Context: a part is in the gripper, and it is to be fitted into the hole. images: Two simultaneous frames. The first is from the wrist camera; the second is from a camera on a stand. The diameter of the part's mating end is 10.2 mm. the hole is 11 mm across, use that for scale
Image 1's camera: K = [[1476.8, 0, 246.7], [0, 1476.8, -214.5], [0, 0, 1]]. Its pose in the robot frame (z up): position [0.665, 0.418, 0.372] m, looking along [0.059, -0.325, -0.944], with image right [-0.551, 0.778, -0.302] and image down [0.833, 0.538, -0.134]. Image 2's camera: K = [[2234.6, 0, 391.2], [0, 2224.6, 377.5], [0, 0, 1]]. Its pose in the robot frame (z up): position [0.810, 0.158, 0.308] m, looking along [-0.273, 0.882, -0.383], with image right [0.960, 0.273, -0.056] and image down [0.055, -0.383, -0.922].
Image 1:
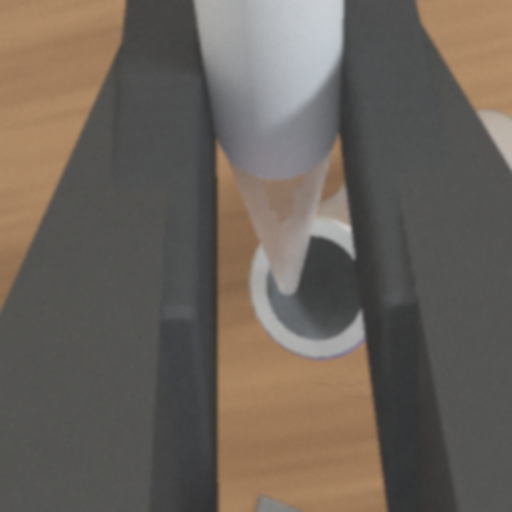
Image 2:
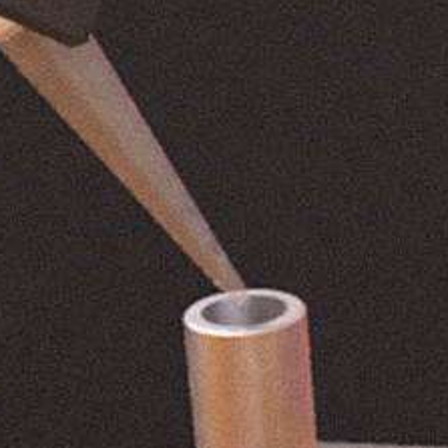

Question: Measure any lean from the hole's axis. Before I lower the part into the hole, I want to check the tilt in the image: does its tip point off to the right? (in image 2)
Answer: Yes

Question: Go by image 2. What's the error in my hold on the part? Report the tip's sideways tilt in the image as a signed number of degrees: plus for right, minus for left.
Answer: 31°

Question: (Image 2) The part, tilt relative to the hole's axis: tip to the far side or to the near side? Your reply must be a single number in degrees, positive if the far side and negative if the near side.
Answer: -7

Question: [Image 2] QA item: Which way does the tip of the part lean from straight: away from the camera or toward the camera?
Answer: The tip leans 7° toward the camera.

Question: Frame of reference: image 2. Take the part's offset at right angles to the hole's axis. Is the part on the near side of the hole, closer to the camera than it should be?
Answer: Yes
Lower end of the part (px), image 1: (287, 285)
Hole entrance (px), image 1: (314, 287)
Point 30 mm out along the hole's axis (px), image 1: (227, 350)
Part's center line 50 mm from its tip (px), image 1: (274, 87)
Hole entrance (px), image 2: (244, 310)
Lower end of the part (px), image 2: (245, 304)
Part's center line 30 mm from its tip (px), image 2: (98, 108)
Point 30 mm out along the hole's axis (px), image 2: (224, 76)
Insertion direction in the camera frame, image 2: [0.06, 0.92, 0.38]
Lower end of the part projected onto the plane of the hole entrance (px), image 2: (247, 317)
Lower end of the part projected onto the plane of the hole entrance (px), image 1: (291, 282)

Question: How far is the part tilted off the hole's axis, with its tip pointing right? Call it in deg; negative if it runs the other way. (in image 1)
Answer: -13

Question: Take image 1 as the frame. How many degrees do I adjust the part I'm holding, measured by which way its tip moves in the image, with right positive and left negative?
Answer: 13°
